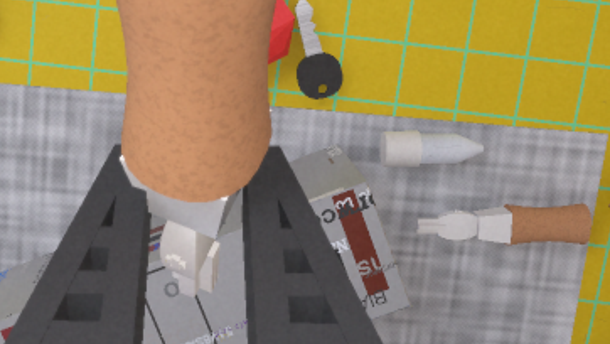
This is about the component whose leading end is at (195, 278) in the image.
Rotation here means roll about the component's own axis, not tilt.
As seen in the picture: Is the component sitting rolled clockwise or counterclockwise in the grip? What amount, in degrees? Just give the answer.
23.8 deg clockwise
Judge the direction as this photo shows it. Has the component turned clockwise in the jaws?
Yes
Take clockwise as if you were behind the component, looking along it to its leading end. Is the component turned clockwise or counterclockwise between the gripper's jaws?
Clockwise
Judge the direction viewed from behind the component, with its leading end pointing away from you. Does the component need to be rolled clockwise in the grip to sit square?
No
